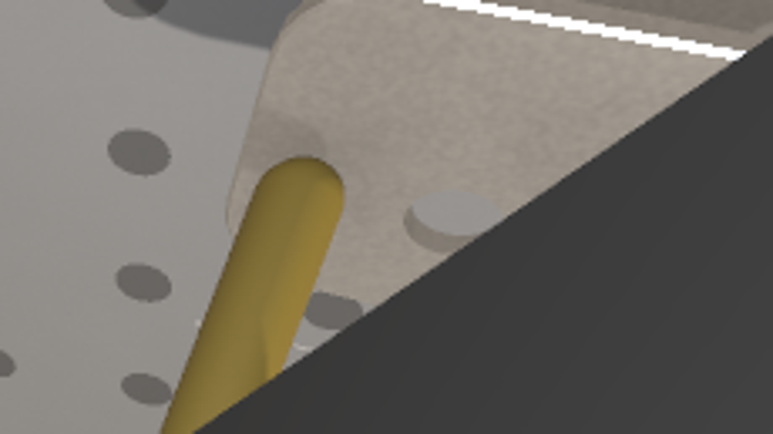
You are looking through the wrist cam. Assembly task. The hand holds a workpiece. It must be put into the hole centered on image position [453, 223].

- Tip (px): (311, 165)
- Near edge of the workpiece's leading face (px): (314, 153)
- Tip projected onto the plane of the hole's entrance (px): (315, 156)
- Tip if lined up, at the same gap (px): (450, 232)
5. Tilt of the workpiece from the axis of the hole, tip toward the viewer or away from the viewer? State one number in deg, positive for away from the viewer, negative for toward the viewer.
-11
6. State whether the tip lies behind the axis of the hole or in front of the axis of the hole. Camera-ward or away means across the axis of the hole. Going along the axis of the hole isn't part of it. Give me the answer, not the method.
In front
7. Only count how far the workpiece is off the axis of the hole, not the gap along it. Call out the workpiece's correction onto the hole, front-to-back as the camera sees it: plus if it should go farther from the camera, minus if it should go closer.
+4.6 mm
